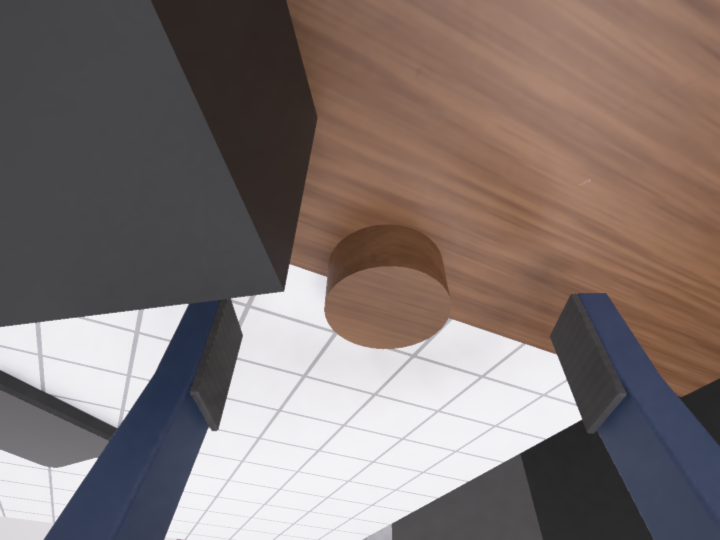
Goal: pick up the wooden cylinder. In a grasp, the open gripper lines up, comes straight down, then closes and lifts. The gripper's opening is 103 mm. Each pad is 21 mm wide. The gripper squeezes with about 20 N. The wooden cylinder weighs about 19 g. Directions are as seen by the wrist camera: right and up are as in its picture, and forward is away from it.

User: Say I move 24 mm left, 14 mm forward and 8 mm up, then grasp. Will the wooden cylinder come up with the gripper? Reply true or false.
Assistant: true

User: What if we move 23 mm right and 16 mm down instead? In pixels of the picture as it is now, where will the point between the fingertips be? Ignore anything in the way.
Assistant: [468, 366]

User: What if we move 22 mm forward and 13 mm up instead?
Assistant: [391, 274]

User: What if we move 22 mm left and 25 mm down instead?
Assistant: [329, 392]

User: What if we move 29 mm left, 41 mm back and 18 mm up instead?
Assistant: [284, 255]

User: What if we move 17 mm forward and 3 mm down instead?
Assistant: [393, 319]

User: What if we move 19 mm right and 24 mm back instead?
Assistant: [475, 325]
